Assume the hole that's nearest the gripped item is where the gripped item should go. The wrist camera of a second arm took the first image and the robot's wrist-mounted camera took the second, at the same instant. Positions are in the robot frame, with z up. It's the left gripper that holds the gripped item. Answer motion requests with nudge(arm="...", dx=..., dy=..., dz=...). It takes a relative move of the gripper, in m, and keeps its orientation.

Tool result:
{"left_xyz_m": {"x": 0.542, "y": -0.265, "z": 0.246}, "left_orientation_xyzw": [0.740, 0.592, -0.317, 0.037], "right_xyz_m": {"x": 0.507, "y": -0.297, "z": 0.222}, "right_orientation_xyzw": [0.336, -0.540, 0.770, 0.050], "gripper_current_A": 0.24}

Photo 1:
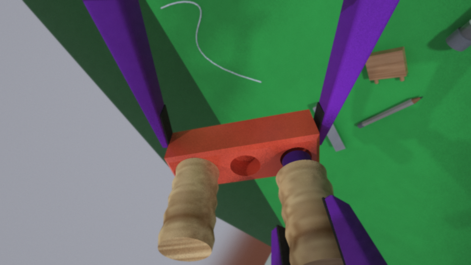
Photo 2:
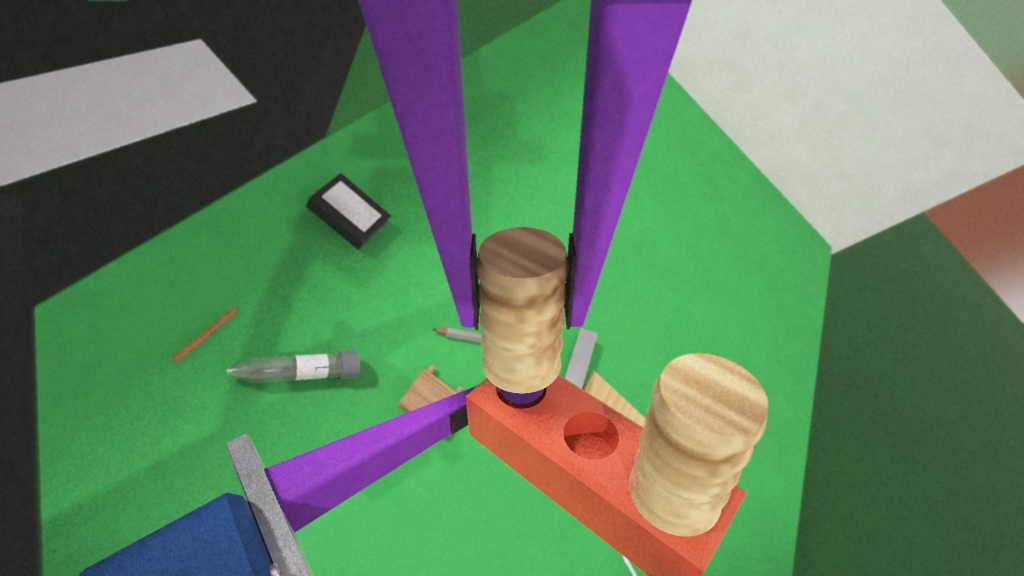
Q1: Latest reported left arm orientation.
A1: [0.740, 0.592, -0.317, 0.037]
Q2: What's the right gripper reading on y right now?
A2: -0.297 m
